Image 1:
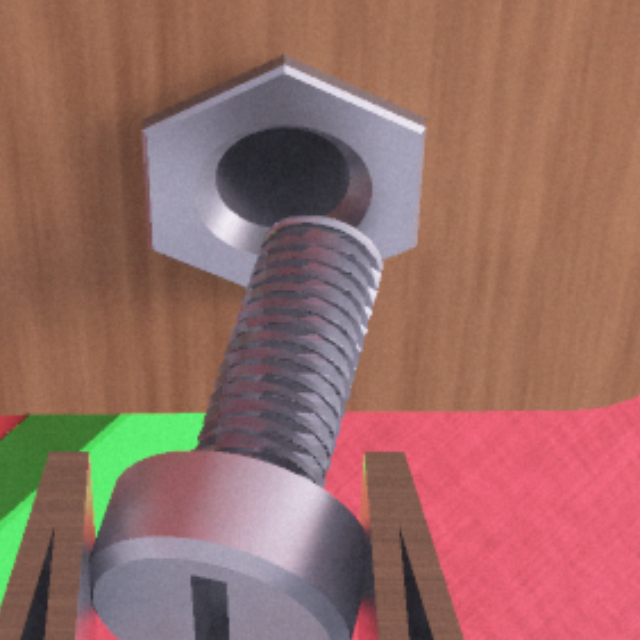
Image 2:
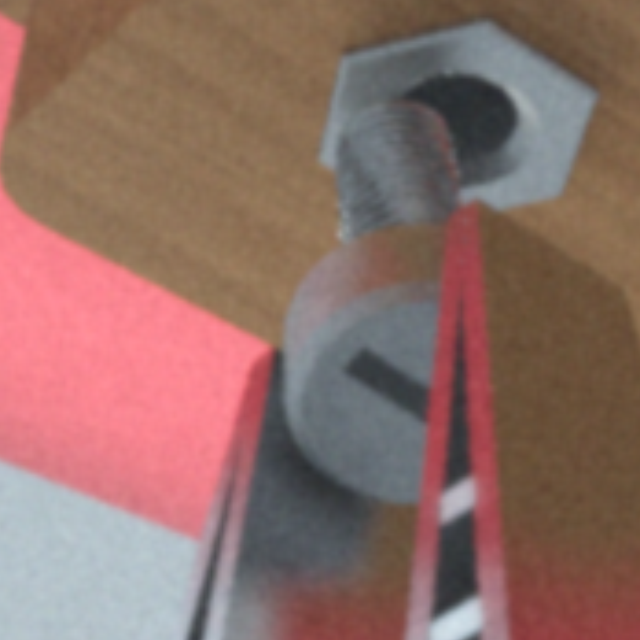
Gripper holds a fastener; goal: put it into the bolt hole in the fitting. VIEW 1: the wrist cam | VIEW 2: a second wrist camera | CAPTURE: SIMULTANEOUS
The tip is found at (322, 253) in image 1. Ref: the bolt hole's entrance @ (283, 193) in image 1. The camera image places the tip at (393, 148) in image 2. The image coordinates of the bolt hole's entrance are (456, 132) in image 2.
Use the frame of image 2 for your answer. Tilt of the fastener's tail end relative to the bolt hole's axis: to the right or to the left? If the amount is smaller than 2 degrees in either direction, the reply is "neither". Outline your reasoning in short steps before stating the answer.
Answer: Tip at (393, 148)
30 mm back along its center line: (421, 369)
If it were straight, that would be at (387, 451)
The difference has a component of 34.0 px to the right
At about 14.09 px/mm, that's 34.0 / 14.09 = 2.4 mm
Its tail end leans asin(2.4 / 30) = 5° that way, so its tip points to the left
Answer: right
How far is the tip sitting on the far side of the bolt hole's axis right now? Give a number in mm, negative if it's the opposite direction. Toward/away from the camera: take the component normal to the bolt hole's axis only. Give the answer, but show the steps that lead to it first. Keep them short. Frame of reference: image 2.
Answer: Image 2: tip at (393, 148), bolt hole at (456, 132)
Image 1: tip at (322, 253), bolt hole at (283, 193)
Let g be the gap along the axis, d the offset away from image 2's camera, and s the offset to the right in image 2
s ≈ -5.3 mm
In image 2 it looks 1.3 mm out along the axis: 0.72 g + 0.7 d + 0.02 s = 1.3
In image 1 it looks 4.8 mm out along the axis: 0.67 g - 0.47 d - 0.57 s = 4.8
Solving: g = 2.4 mm, d = -0.4 mm
Answer: -0.4
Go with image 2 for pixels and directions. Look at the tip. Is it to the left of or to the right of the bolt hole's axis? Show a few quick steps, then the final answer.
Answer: Tip at (393, 148), bolt hole at (456, 132)
Gap along the axis ≈ 2.4 mm
Pushed straight in, it lands at (393, 127)
Its miss has a component of 63.0 px to the left
Scale that way ≈ 11.94 px/mm
Offset = 63.0 / 11.94 = 5.3 mm
Answer: left
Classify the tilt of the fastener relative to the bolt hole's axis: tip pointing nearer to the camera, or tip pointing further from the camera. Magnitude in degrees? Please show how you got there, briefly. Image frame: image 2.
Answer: Tip at (393, 148)
30 mm back along its center line: (421, 369)
If it were straight, that would be at (387, 451)
The difference has a component of 67.8 px nearer to the camera
At about 8.48 px/mm, that's 67.8 / 8.48 = 8.0 mm
Its tail end leans asin(8.0 / 30) = 15° that way, so its tip points further from the camera
Answer: 15 degrees further
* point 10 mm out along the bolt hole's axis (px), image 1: (285, 283)
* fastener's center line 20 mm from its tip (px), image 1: (261, 461)
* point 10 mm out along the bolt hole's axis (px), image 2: (457, 221)
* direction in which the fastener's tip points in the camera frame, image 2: [-0.08, -0.49, 0.87]
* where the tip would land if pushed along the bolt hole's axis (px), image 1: (321, 232)
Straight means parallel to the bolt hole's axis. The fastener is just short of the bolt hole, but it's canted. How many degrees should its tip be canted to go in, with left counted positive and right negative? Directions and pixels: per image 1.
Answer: +15°
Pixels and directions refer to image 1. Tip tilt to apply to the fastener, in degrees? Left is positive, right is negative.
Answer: +15°
